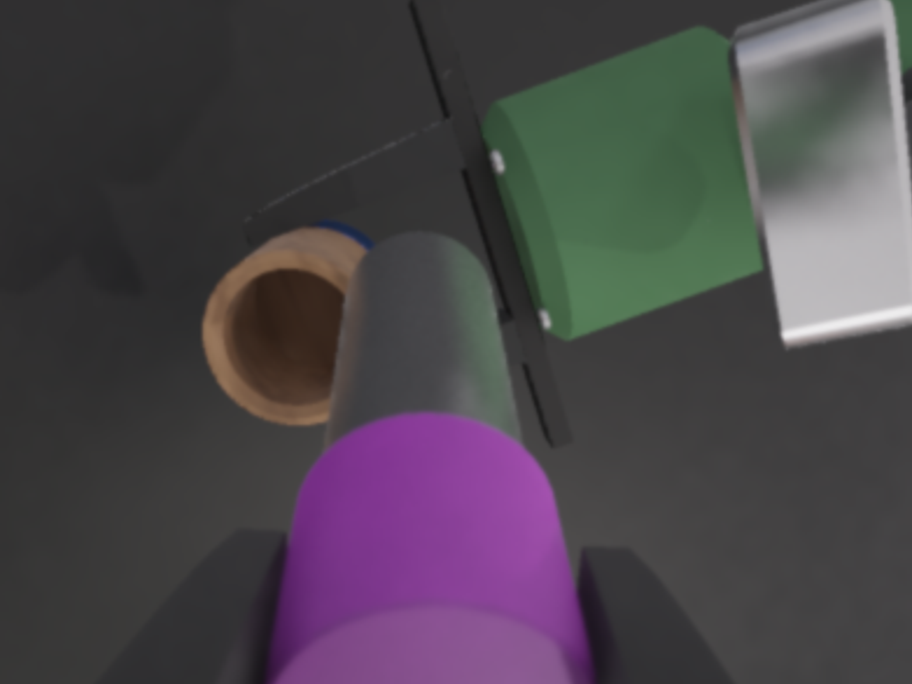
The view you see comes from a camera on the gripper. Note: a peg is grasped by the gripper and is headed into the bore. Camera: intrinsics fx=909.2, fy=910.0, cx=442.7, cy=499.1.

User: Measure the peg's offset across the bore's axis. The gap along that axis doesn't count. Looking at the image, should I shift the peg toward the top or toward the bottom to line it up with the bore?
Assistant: Shift it toward the bottom of the image.

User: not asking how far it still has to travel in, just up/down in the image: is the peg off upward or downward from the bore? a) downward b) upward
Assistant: b

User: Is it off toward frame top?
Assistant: Yes

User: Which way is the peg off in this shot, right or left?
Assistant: It's off to the right.

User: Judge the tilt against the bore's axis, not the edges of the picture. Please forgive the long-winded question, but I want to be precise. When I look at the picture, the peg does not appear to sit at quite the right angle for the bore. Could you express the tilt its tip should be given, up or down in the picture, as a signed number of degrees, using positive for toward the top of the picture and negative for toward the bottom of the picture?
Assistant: -11°

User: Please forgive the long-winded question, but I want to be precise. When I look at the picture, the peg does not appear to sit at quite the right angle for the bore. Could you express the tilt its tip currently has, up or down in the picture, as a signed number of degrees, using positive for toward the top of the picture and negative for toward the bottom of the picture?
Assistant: +11°

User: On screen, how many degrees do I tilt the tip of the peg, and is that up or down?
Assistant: 11°, down

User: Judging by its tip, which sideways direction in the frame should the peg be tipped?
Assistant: Right

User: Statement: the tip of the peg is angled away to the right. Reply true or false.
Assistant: false

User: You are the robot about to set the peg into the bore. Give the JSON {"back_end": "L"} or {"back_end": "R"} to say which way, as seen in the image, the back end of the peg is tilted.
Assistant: {"back_end": "R"}
